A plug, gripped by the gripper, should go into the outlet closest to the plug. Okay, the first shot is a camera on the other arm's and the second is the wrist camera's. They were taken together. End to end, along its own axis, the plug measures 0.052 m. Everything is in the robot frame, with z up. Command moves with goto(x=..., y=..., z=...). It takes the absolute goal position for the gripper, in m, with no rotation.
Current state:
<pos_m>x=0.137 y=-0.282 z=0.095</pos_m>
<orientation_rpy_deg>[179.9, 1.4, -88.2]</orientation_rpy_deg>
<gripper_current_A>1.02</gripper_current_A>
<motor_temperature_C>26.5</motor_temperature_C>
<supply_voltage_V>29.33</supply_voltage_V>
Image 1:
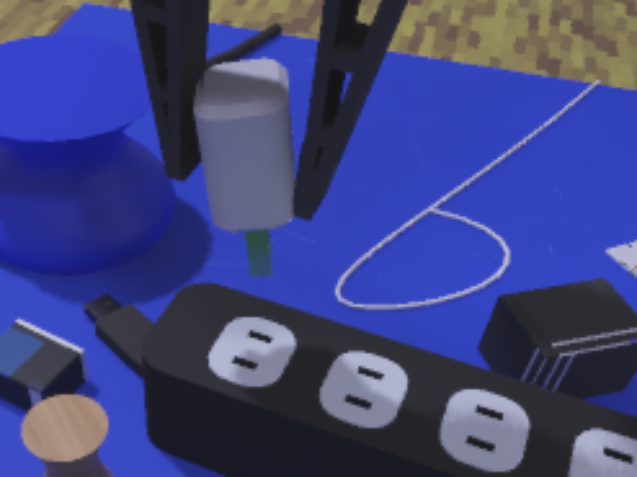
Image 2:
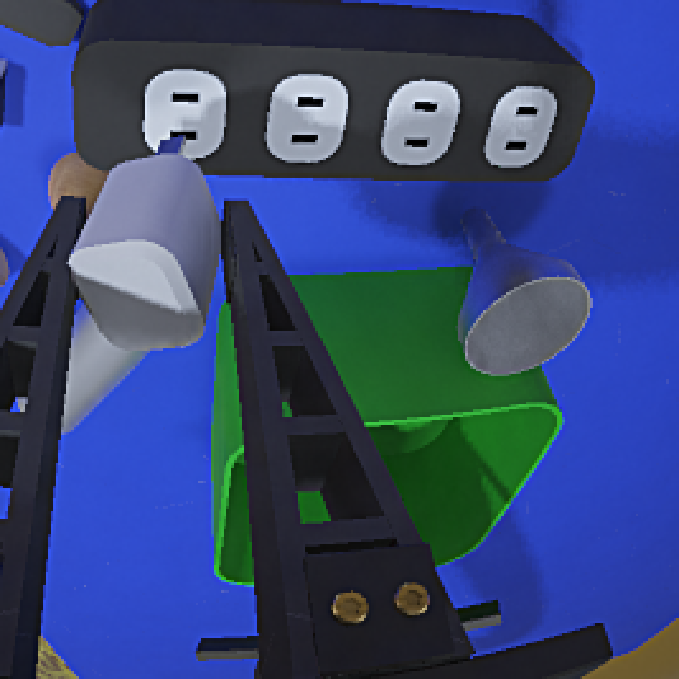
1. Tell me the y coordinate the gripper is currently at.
-0.282
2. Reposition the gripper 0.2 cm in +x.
goto(x=0.139, y=-0.282, z=0.095)
